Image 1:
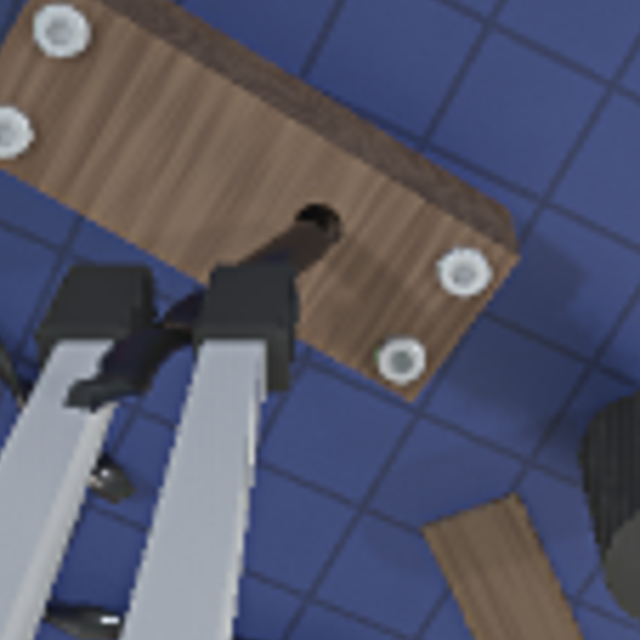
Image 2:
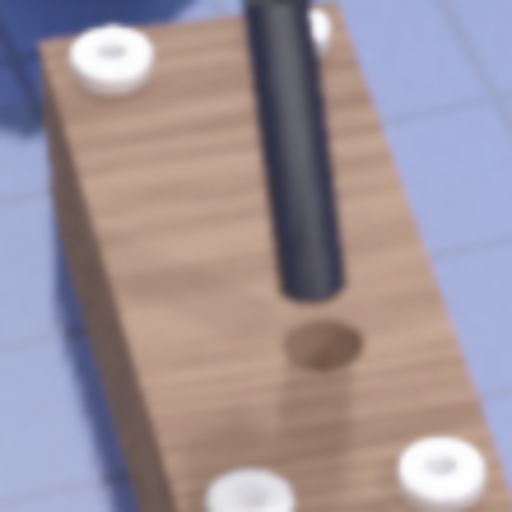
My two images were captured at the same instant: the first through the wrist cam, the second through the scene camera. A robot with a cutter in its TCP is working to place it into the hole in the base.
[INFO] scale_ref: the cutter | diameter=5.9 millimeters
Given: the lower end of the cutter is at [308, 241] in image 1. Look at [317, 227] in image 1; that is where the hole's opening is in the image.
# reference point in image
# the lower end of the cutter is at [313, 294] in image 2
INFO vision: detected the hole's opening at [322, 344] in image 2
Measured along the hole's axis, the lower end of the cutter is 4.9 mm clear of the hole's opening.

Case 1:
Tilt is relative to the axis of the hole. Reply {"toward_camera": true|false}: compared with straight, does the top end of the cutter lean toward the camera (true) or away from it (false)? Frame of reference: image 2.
{"toward_camera": false}
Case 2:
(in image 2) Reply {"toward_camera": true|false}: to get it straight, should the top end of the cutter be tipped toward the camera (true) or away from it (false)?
{"toward_camera": true}
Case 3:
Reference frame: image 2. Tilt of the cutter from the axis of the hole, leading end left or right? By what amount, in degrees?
right, 5°
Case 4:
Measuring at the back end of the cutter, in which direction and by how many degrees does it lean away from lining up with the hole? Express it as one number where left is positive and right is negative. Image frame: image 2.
+5°
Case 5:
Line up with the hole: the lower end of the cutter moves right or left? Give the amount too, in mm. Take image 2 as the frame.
right, 0.6 mm
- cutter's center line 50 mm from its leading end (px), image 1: [131, 369]
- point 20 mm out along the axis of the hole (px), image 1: [306, 290]
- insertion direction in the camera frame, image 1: [0.00, -0.37, 0.93]
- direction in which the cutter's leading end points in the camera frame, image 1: [0.27, -0.22, 0.94]
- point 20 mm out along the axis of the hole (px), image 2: [316, 154]
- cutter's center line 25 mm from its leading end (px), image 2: [278, 11]
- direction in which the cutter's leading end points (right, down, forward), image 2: [0.10, 0.91, 0.41]
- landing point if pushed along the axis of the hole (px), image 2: [315, 340]
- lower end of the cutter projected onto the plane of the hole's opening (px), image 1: [310, 227]
